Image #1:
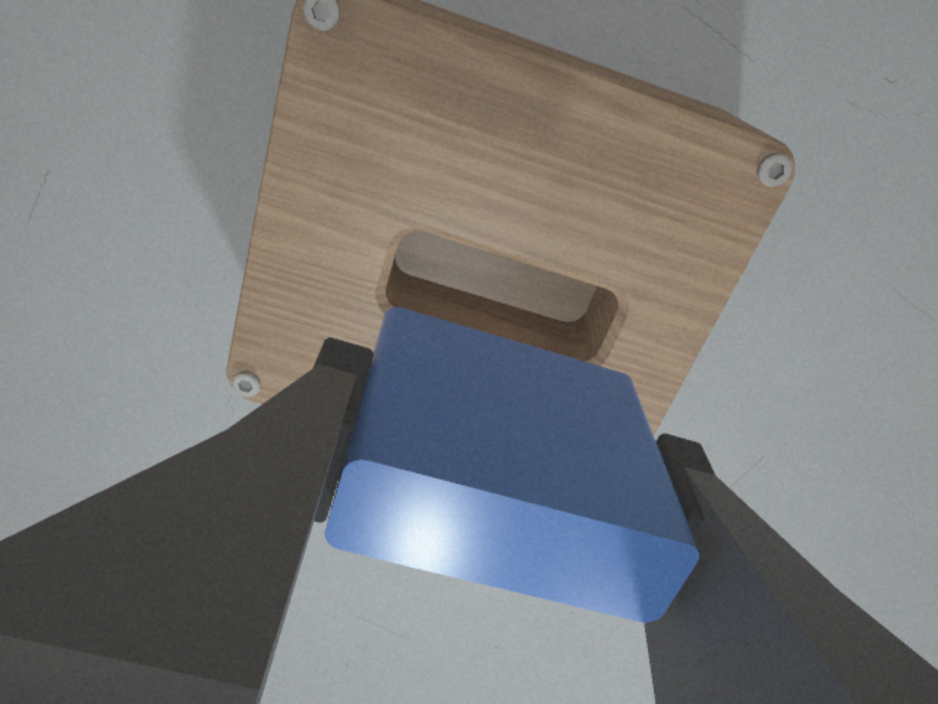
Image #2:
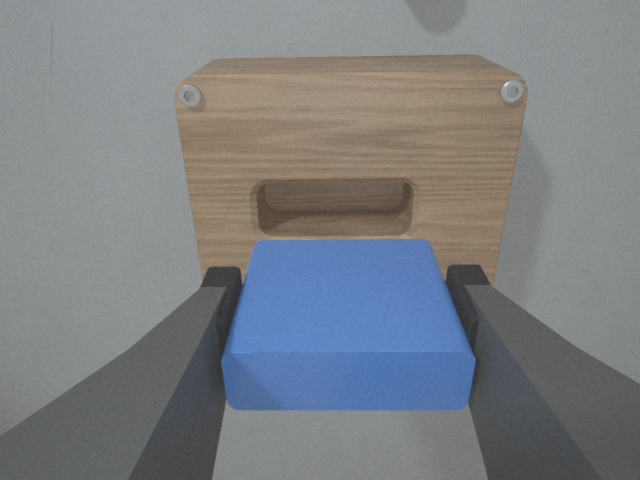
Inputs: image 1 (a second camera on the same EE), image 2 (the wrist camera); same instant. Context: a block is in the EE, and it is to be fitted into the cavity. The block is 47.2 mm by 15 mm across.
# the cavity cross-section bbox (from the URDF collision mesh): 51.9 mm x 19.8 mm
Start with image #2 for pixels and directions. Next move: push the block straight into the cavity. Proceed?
Yes. It's lined up and straight, so guide it straight in.
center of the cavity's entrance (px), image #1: [502, 303]
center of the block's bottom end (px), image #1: [501, 375]
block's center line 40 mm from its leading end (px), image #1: [512, 528]
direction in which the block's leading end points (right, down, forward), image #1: [0.01, -0.48, 0.88]
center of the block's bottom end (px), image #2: [341, 264]
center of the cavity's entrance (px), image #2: [334, 212]
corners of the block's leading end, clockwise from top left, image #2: [252, 240], [431, 238], [426, 286], [256, 287]
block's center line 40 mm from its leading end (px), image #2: [346, 369]
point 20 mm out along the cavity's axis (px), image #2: [335, 241]
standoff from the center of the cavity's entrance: 32.9 mm
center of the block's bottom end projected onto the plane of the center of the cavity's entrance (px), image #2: [338, 212]
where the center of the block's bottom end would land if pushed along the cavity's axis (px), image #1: [496, 301]
